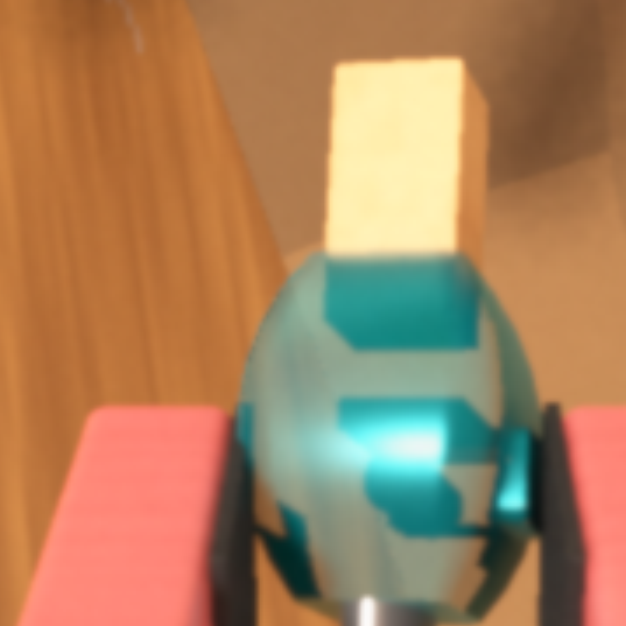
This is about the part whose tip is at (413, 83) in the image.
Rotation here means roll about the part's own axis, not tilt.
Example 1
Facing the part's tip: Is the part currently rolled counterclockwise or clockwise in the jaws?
Clockwise
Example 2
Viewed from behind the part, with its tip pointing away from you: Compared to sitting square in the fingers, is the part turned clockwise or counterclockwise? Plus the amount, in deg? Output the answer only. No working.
14 degrees counterclockwise
